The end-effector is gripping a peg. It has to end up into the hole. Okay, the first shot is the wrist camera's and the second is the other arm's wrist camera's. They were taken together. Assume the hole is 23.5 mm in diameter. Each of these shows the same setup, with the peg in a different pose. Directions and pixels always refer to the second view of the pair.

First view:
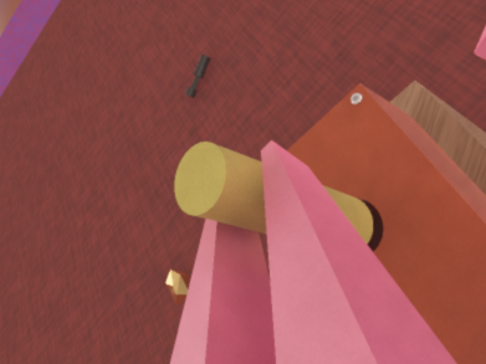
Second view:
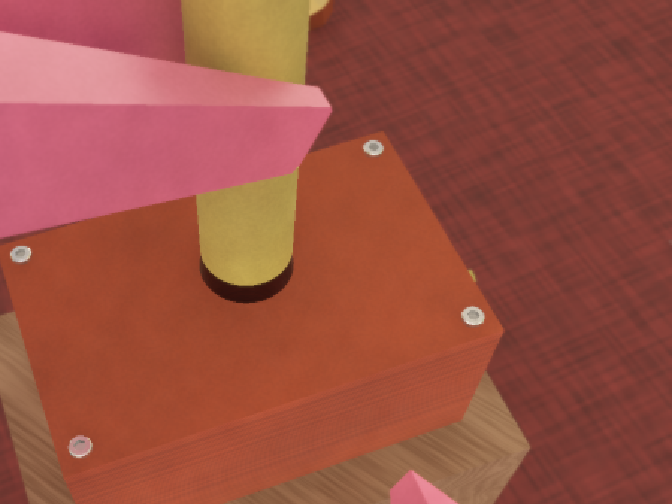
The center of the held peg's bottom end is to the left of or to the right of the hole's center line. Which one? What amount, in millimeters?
0.0 mm

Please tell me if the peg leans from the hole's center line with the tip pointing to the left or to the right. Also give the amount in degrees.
0 deg

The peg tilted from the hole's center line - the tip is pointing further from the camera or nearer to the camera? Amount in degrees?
0 deg

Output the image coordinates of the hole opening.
(246,263)

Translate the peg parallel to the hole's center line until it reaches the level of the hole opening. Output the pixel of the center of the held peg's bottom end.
(246,263)

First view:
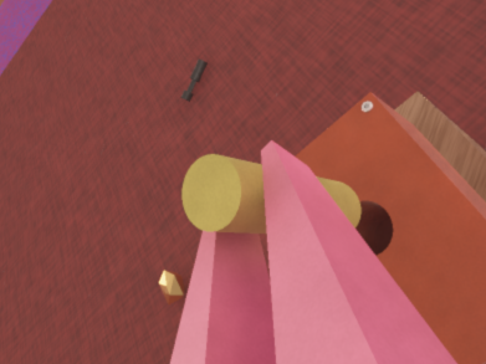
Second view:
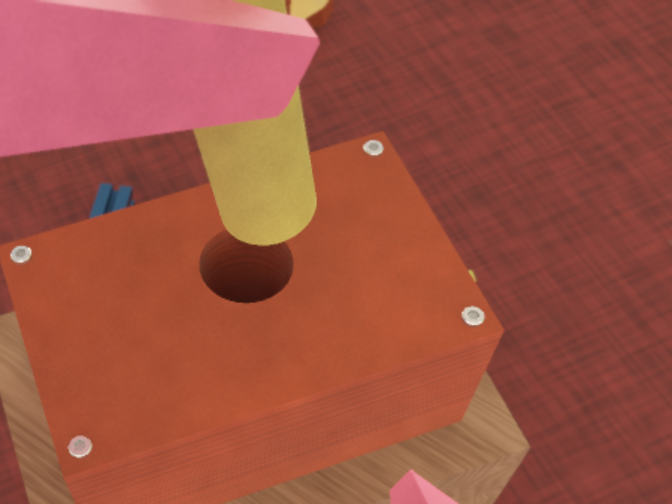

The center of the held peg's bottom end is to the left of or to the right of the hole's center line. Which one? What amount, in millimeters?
Right, 5.0 mm

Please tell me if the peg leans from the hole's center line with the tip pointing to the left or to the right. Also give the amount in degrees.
Right, 9 deg

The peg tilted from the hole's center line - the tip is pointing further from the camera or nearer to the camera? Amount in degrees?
Further, 2 deg

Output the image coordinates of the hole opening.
(246,263)

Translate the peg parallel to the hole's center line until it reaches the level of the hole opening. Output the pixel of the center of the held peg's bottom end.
(266,255)

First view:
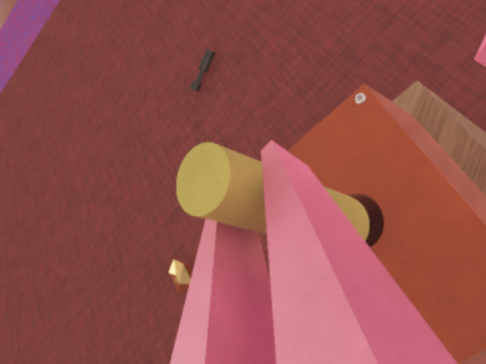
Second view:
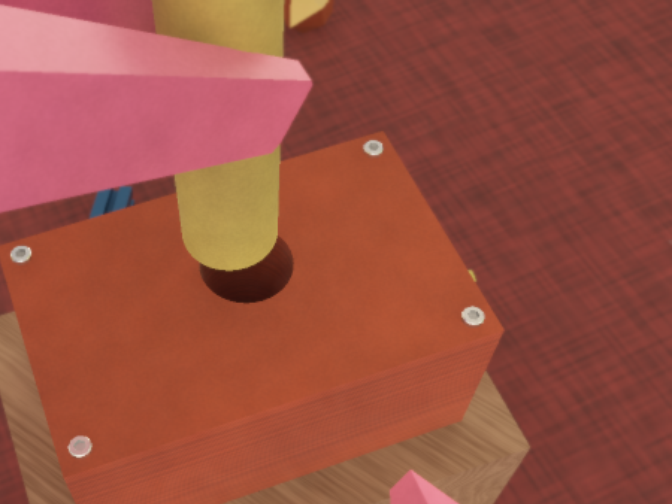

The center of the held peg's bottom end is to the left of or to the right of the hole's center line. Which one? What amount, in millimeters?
Left, 3.9 mm

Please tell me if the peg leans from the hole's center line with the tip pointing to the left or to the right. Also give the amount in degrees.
Right, 1 deg

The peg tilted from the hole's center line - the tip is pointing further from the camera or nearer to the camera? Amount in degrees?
Further, 2 deg

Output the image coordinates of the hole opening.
(246,263)

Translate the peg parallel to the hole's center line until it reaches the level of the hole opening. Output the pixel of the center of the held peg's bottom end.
(230,267)
